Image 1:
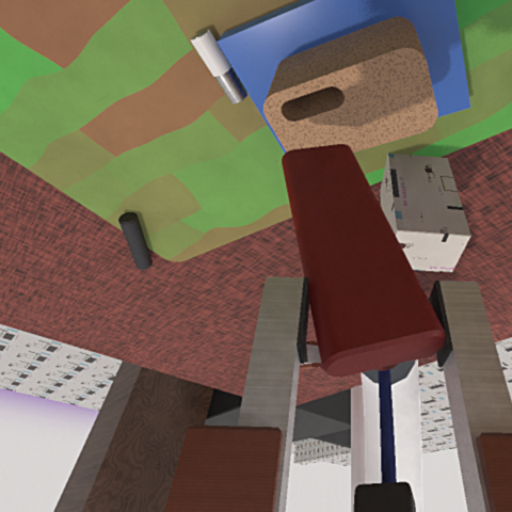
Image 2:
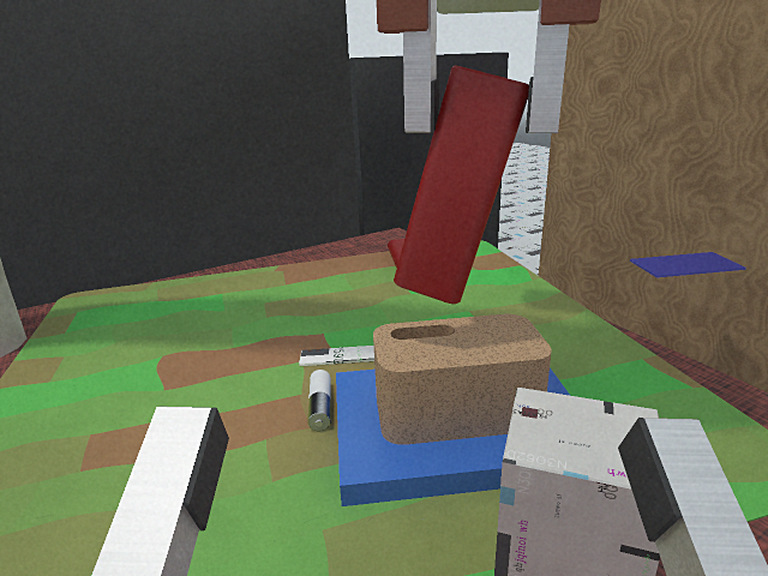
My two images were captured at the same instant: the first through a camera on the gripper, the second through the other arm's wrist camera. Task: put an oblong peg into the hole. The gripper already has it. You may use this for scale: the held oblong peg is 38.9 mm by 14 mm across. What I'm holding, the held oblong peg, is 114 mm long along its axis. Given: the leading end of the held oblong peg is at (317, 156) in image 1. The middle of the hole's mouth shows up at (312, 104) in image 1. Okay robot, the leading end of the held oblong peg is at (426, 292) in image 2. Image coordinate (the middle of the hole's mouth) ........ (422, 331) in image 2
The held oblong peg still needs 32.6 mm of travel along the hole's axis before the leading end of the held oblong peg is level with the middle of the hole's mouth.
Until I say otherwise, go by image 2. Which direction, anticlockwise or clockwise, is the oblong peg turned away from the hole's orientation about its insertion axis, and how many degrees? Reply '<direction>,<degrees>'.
clockwise,22

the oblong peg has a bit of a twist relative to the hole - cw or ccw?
cw

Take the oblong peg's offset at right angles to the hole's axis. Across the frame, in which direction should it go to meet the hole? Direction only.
left

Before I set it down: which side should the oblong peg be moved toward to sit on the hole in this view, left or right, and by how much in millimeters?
Left, 2.2 millimeters

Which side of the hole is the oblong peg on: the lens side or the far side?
the lens side

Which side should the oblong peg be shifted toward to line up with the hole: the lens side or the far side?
the far side

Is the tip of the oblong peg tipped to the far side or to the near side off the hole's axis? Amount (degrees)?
3° to the near side

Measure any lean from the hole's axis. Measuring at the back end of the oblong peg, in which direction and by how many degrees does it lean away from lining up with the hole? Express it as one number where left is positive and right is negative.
-16°

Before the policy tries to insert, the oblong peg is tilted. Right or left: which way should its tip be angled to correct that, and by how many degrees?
Right, 16 degrees
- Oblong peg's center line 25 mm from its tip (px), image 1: (326, 183)
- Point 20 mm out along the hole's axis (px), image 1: (309, 123)
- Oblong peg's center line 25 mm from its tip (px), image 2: (438, 250)
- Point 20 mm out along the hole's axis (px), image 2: (422, 302)
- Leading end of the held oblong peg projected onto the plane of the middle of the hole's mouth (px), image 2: (426, 343)
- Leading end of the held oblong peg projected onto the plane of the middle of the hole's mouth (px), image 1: (321, 123)

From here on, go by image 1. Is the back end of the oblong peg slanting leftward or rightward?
It slants rightward.

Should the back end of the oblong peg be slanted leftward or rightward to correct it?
It should be slanted leftward.
